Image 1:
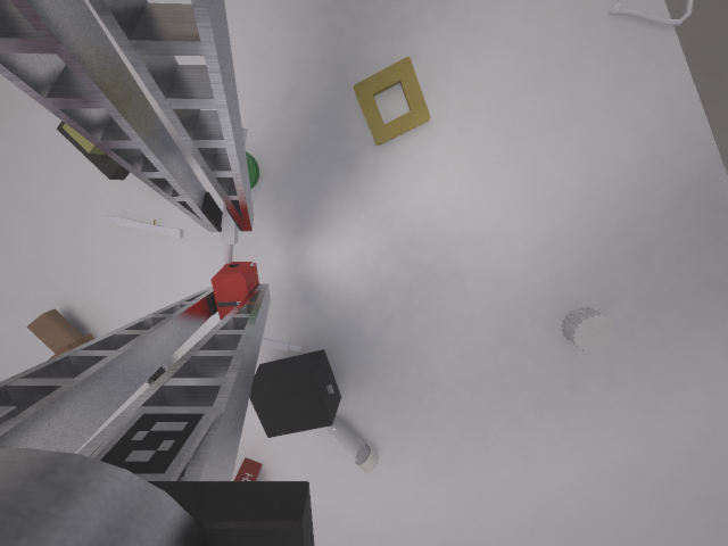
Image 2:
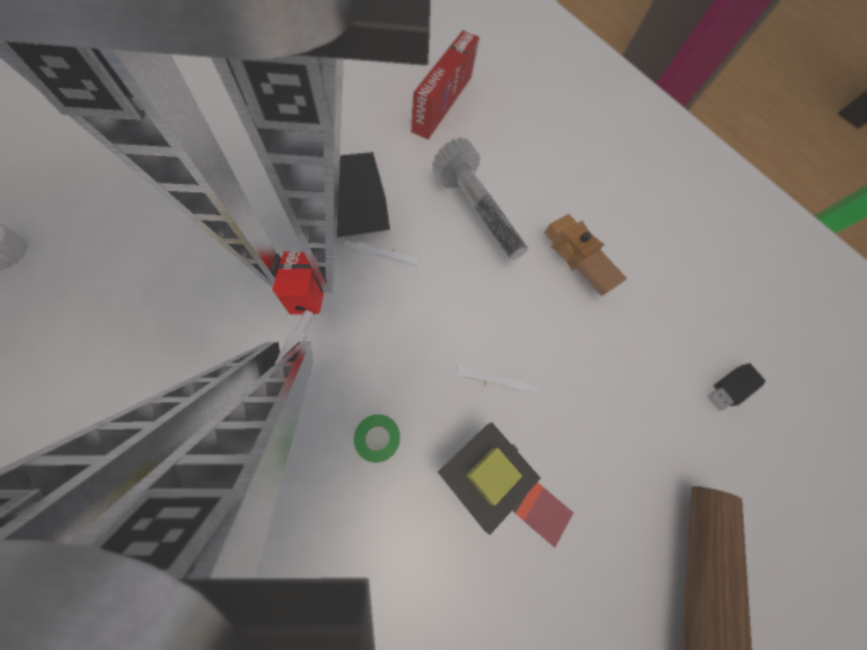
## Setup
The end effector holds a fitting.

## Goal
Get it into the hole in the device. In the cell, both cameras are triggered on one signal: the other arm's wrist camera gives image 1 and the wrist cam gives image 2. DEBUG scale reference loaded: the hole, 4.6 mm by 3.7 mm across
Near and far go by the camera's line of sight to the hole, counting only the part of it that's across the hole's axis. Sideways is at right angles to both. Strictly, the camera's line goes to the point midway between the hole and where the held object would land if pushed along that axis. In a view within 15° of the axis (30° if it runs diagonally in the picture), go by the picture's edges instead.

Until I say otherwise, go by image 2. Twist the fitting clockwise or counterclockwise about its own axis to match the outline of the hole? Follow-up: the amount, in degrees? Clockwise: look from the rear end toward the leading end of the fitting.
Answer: Unclear from this view: probably between 8° clockwise and 29° counterclockwise. A closer look or another angle would help.
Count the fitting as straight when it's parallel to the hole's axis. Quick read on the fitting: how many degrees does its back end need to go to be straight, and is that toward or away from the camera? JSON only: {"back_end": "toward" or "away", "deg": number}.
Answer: {"back_end": "toward", "deg": 6}
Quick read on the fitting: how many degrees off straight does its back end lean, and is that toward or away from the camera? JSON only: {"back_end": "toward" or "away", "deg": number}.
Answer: {"back_end": "away", "deg": 6}
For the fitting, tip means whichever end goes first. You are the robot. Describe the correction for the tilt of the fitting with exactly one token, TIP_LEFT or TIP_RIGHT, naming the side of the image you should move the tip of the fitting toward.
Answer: TIP_LEFT
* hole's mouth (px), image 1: [234, 265]
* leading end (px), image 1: [227, 262]
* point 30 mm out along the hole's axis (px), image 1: [221, 198]
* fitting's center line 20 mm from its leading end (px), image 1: [230, 220]
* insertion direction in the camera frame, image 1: [-0.01, 0.91, 0.41]
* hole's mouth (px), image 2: [300, 308]
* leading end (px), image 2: [309, 313]
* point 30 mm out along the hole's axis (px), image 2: [284, 374]
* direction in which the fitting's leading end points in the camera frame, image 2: [0.24, -0.84, 0.48]
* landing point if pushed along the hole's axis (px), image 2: [309, 311]
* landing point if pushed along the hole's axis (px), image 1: [227, 264]
